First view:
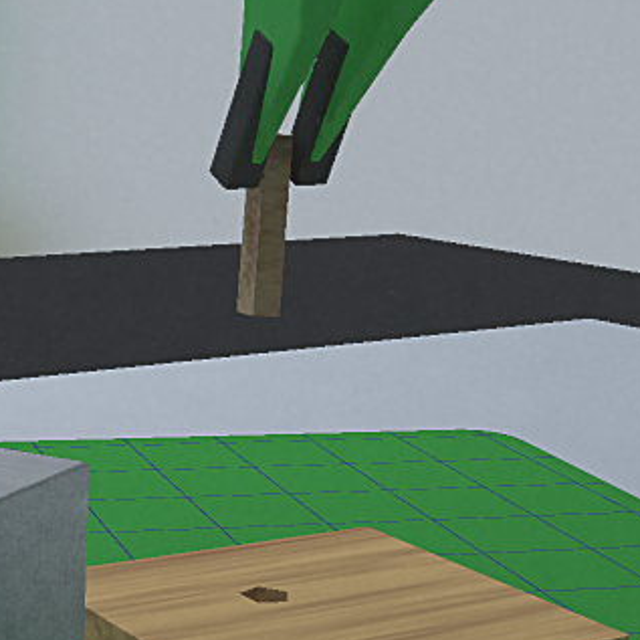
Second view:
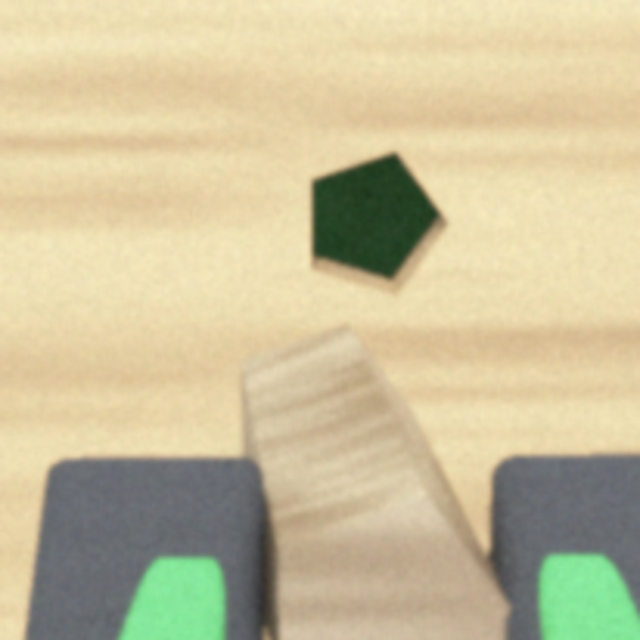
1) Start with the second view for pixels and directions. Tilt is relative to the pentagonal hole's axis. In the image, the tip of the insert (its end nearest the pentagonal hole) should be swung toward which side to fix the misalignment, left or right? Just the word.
right
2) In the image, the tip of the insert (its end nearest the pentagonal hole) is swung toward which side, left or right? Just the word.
left
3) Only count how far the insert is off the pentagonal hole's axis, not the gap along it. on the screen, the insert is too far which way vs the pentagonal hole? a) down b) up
a
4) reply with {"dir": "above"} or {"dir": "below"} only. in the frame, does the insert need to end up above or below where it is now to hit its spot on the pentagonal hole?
{"dir": "above"}
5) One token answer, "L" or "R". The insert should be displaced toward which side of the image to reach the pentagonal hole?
R
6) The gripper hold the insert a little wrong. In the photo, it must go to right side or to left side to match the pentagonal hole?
Right side
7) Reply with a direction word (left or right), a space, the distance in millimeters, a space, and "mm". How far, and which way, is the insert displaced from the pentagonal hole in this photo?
left 5.1 mm
